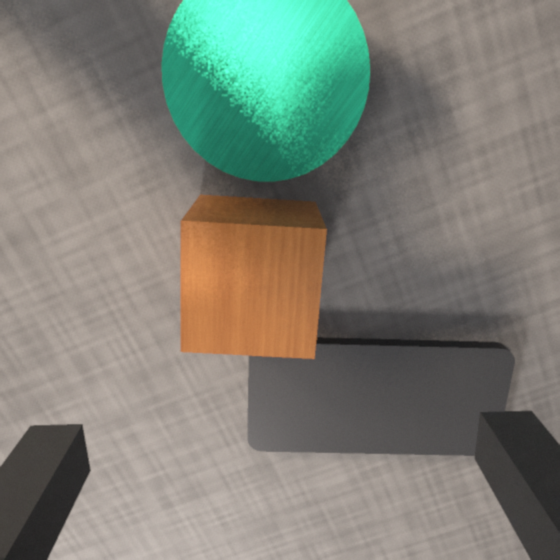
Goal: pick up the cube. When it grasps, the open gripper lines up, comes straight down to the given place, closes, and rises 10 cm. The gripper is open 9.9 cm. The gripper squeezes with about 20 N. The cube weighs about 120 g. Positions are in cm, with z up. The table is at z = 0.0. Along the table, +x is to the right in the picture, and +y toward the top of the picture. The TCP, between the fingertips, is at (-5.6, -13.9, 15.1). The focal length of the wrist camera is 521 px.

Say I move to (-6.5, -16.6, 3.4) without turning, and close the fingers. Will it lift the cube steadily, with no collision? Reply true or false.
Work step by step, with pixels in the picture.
Open fingertips: (156, 340) and (361, 334)
Their height above the table: 3.4 cm
Way in: clear.
The fingers overlap it by 2.4 cm from their tips.
Width at the pads: 5.8 cm
Once gripped, the pads press on it head-on.
Weight: about 120 g
Center of mass: (253, 271), 2.9 cm horizontally from the middle of where it's gripped
The pads can hold that.
Answer: true

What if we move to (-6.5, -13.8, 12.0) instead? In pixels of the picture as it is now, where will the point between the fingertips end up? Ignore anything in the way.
(251, 374)

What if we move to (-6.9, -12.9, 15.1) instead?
(229, 406)

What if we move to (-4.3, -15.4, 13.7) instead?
(327, 453)

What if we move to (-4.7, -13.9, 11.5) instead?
(307, 369)

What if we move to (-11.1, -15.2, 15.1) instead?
(73, 481)

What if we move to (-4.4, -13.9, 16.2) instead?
(335, 467)

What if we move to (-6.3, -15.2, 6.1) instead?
(262, 335)
